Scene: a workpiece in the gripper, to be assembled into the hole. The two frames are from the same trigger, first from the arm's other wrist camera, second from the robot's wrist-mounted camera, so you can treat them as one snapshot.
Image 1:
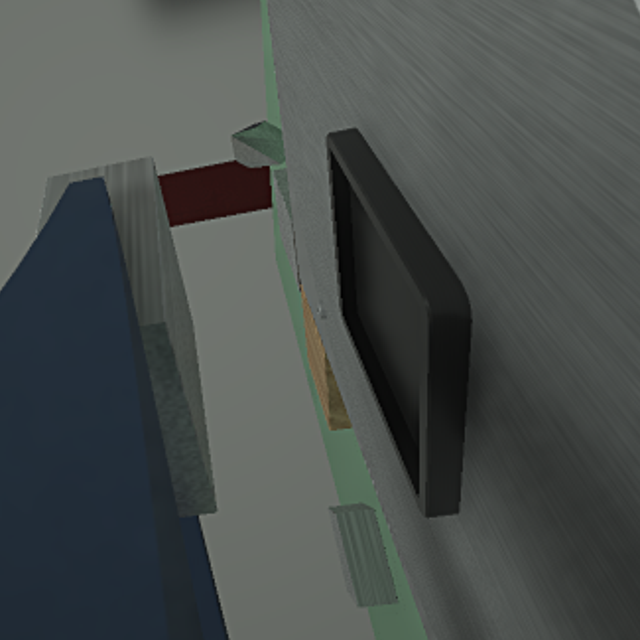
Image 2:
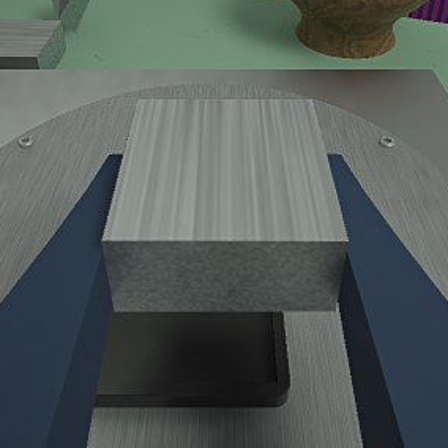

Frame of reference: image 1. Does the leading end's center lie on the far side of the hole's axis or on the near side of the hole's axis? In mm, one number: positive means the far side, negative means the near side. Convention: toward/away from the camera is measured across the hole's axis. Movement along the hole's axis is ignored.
-10.9

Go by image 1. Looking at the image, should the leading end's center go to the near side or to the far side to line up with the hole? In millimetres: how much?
10.9 mm to the far side

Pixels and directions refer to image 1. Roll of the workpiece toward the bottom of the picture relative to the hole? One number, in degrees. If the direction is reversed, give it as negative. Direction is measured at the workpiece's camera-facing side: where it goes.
0

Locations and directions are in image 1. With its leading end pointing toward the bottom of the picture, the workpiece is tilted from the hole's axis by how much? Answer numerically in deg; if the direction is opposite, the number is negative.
0

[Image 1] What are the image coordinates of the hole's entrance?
(371, 312)

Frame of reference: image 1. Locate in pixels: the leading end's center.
(183, 322)

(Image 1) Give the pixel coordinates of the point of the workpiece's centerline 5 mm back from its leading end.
(156, 327)

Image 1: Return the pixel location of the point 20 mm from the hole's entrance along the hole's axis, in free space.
(265, 329)

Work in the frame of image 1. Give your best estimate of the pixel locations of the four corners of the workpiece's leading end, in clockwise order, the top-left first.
(152, 155), (193, 322), (217, 512), (165, 321)

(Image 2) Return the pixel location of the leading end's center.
(224, 225)

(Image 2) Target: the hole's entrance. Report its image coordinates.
(188, 296)

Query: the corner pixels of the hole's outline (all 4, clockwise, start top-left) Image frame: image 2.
(120, 231), (265, 231), (277, 382), (87, 382)

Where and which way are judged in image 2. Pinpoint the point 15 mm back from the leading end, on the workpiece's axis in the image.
(224, 179)

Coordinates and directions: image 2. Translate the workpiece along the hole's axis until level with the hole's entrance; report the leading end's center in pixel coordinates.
(224, 312)

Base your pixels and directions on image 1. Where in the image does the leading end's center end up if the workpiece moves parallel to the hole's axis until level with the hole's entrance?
(378, 288)
